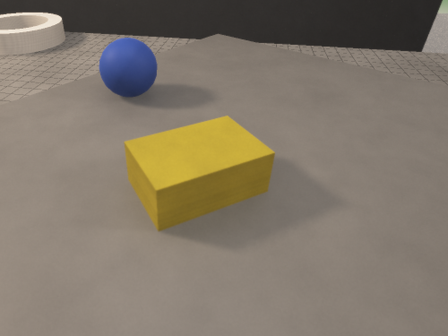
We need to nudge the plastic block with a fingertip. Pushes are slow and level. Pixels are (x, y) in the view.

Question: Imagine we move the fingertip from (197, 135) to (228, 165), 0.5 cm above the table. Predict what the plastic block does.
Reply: It slides, and turns clockwise by about 35° (seen from above).
